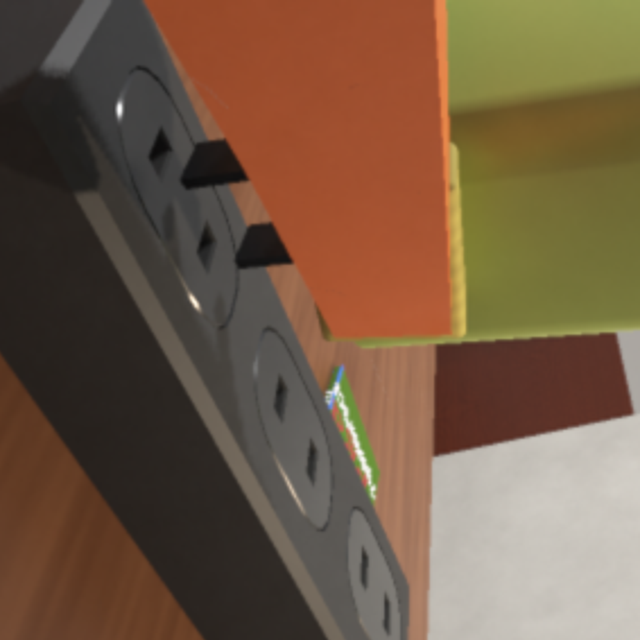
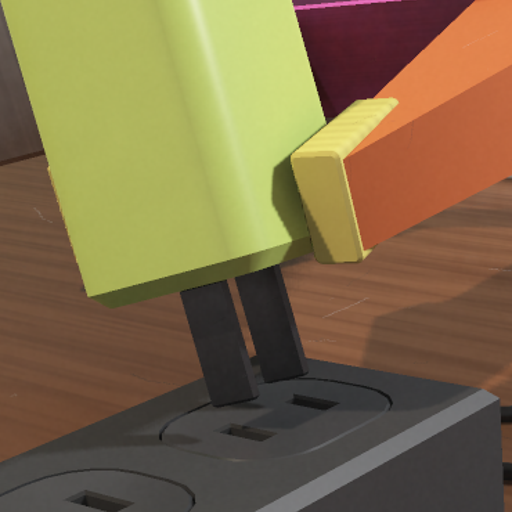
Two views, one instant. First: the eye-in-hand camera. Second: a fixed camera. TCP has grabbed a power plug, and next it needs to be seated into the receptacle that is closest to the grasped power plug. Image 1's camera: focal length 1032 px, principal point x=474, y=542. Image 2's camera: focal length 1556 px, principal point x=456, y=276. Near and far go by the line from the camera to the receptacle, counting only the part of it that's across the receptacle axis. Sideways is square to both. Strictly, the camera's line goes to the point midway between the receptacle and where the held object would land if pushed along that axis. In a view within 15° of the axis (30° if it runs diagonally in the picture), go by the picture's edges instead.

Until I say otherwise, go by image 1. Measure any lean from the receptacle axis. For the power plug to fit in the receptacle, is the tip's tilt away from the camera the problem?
Yes

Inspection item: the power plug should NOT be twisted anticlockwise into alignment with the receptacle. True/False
True

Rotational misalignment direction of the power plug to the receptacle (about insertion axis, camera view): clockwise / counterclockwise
counterclockwise

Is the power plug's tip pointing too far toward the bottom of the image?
No

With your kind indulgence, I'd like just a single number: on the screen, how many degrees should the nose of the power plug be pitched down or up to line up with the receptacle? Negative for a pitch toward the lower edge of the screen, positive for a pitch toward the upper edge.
-6°

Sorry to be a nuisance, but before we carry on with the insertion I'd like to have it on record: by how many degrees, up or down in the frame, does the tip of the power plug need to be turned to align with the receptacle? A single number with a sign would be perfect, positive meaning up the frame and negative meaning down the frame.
-6°

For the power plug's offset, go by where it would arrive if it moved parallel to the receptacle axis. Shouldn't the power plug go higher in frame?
Yes
